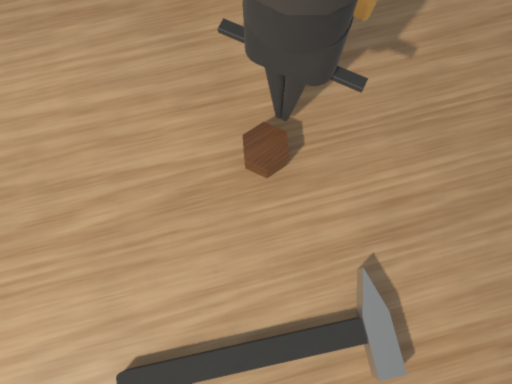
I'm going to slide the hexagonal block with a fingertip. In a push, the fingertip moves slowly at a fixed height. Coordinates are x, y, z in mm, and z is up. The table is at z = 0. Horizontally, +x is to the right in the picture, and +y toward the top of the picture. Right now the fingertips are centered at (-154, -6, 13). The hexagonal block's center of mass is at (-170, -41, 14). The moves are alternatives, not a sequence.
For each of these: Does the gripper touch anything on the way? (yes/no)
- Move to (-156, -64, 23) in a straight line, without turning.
yes
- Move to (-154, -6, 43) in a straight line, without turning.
no
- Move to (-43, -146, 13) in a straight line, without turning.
no
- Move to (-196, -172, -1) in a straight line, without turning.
yes
